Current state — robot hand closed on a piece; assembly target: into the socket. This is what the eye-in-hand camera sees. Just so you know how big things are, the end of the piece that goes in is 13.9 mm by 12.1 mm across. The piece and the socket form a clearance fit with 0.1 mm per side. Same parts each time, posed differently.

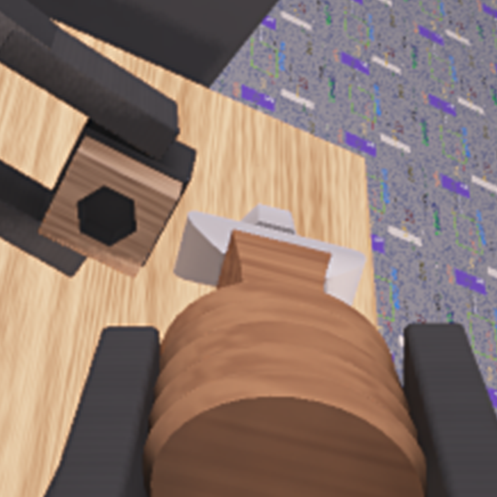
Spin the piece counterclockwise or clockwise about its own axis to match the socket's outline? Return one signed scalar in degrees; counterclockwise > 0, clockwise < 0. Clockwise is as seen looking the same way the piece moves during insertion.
-13
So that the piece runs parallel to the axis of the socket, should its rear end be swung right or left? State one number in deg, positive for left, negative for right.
1
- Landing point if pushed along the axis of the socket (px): (266, 231)

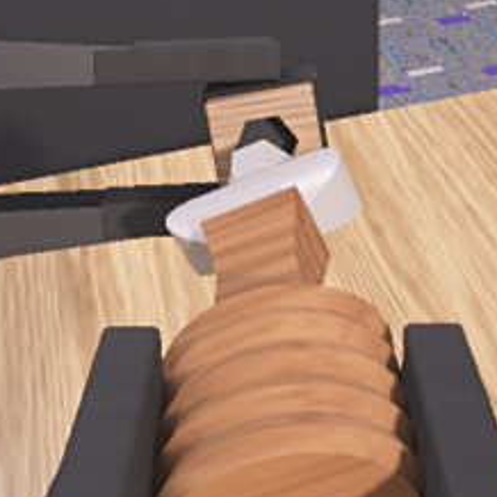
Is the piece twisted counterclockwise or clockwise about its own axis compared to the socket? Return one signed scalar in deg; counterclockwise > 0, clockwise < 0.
14
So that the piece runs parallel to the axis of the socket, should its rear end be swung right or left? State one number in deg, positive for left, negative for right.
4
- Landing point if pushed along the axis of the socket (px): (262, 155)

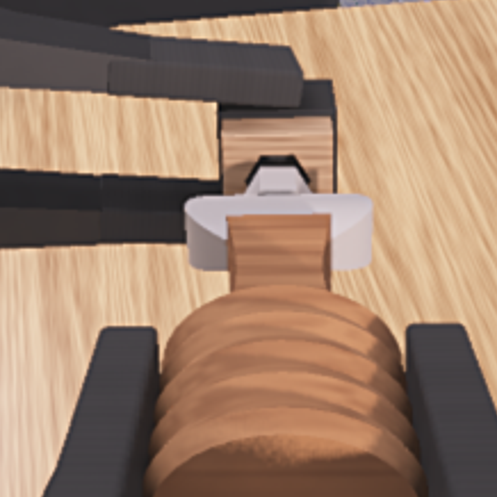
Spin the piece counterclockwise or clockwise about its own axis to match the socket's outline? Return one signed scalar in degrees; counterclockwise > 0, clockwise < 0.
0
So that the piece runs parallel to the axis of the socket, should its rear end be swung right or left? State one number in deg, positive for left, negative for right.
0
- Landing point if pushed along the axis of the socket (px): (277, 181)

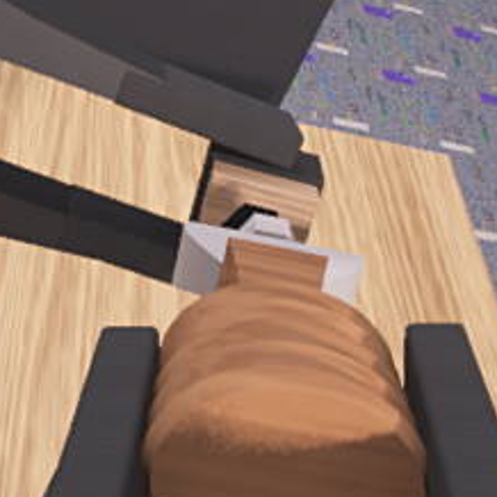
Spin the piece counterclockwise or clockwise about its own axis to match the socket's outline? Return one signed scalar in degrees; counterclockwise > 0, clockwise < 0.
-3
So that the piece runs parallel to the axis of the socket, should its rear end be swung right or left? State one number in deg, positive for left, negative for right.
1
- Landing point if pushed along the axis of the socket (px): (264, 236)

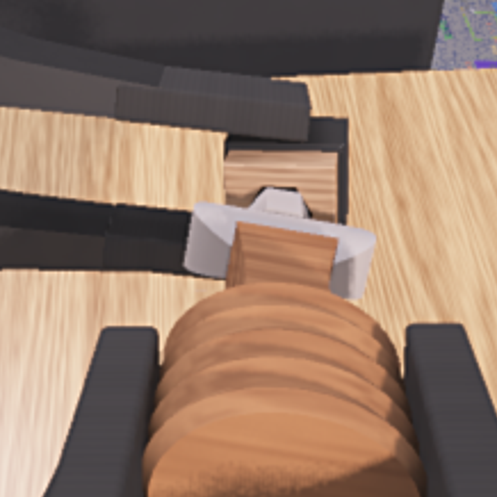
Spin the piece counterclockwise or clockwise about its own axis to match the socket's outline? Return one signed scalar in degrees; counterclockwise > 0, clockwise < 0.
12
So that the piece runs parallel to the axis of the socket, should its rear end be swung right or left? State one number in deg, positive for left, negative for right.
6
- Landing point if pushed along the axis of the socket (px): (278, 214)

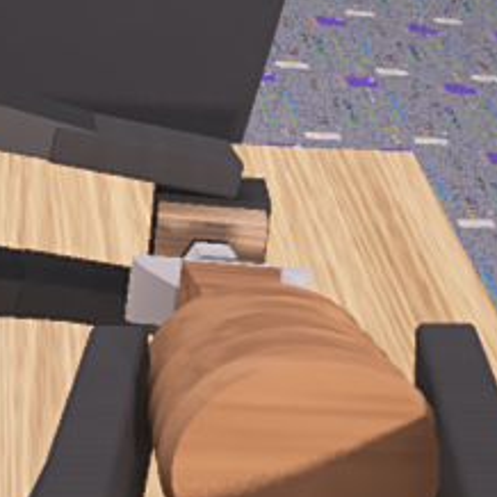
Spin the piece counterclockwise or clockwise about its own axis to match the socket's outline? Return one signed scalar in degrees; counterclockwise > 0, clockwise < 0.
1
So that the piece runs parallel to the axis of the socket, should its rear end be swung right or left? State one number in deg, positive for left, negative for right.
7
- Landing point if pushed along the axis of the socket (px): (208, 267)

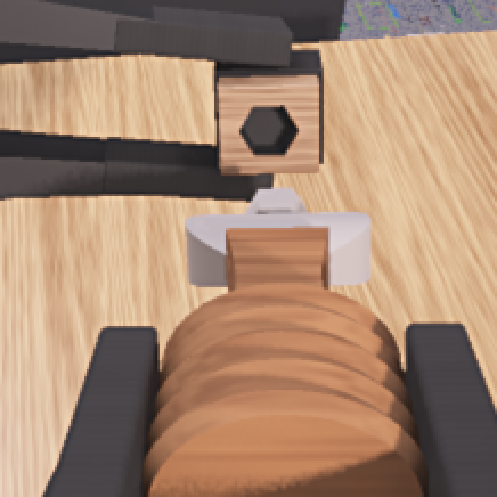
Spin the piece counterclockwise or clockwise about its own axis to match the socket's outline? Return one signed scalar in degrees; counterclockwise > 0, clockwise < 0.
0
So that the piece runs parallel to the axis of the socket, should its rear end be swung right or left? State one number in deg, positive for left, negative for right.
0
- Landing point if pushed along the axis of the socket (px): (275, 168)

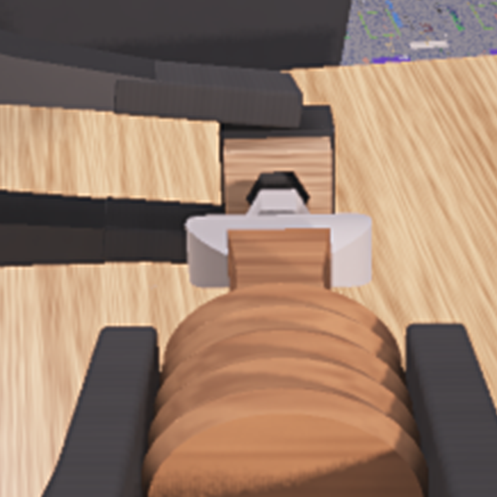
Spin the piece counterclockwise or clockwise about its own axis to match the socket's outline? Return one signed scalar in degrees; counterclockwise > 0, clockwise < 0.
0
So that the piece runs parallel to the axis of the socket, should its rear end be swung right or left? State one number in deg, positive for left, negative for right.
0
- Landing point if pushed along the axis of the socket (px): (278, 197)
